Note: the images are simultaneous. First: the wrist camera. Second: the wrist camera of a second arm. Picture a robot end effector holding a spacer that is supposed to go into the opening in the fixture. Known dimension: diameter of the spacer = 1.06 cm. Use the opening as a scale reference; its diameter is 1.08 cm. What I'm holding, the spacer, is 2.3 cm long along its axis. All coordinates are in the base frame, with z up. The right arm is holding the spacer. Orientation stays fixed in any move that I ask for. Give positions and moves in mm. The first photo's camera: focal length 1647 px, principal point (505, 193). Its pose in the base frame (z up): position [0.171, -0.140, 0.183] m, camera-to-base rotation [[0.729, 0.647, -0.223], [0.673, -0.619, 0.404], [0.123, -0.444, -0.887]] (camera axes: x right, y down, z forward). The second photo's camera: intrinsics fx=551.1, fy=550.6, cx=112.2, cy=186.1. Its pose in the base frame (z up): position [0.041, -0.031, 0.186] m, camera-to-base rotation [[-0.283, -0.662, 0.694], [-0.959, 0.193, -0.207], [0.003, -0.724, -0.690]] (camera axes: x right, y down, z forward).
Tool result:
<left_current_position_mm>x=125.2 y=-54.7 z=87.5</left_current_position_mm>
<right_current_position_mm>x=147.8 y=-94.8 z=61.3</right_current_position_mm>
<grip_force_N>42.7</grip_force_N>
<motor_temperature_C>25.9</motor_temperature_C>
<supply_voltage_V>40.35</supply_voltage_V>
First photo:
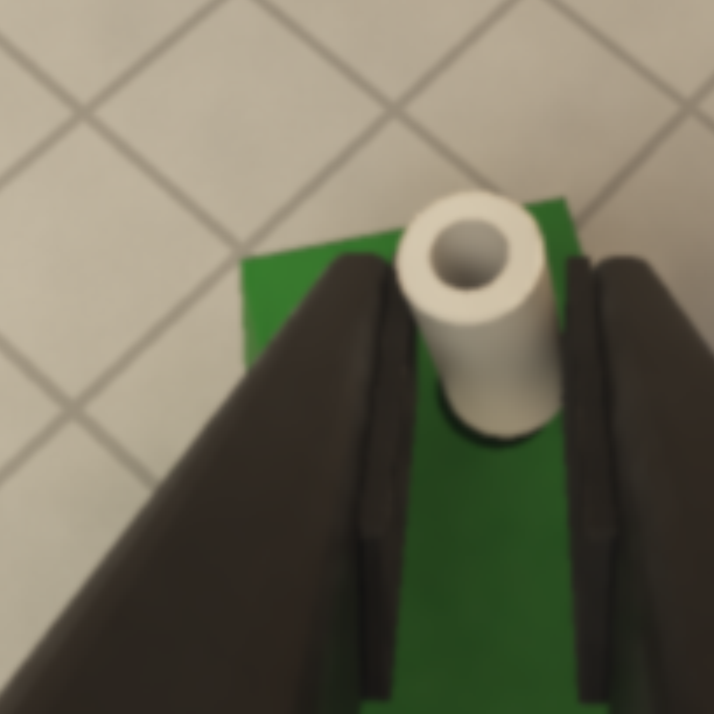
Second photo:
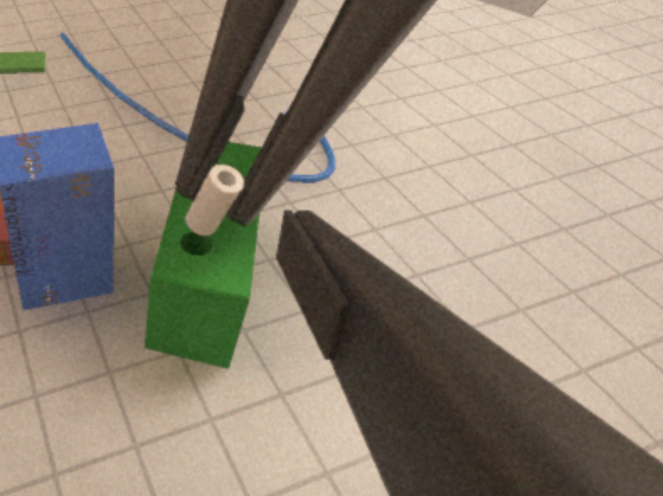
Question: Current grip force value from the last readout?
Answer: 42.7 N
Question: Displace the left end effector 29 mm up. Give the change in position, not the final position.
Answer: x=0.0 y=0.0 z=29.0
